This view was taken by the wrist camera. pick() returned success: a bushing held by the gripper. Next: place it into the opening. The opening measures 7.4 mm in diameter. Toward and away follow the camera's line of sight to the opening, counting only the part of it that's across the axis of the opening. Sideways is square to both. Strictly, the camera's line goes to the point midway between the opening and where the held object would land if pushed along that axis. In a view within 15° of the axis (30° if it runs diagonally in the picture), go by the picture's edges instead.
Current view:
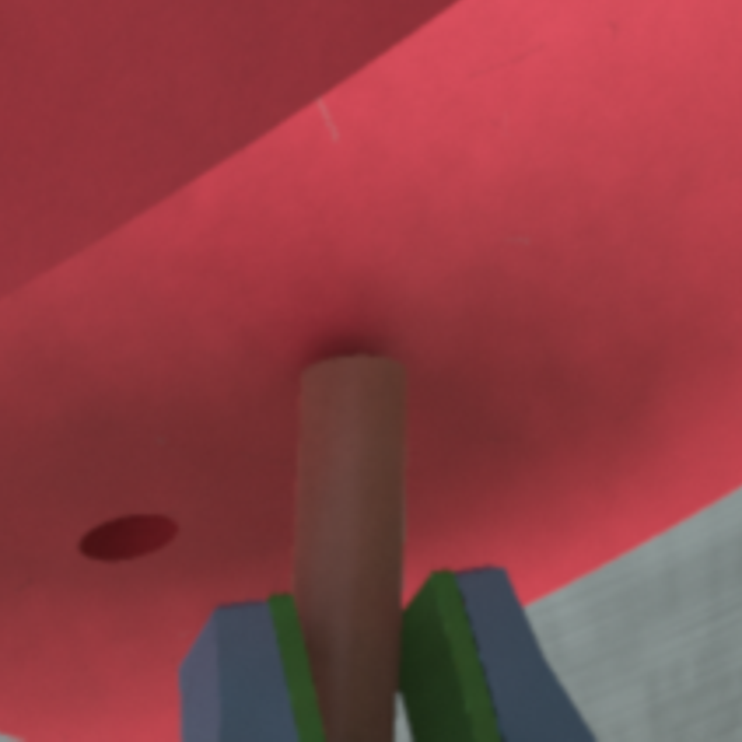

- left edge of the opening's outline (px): x=79, y=550

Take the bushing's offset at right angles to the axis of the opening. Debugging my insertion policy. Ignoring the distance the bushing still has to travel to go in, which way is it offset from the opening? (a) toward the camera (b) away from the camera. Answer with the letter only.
a

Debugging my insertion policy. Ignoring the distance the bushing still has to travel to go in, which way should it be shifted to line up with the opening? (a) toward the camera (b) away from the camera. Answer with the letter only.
b
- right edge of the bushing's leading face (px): x=407, y=372
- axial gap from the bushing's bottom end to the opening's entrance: 1.3 mm
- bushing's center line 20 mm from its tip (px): x=340, y=687
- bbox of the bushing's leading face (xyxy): [301, 356, 407, 392]
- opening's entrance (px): x=128, y=538
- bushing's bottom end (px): x=354, y=374

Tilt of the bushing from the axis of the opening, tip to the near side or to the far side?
near side
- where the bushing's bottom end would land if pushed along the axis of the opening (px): x=349, y=358
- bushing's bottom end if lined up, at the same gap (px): x=131, y=553

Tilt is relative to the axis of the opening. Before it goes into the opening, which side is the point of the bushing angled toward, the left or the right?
It's angled toward the right.

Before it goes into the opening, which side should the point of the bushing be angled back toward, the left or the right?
It should be angled back toward the left.
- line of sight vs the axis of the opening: 64°
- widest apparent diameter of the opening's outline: 101 px
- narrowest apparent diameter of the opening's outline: 43 px
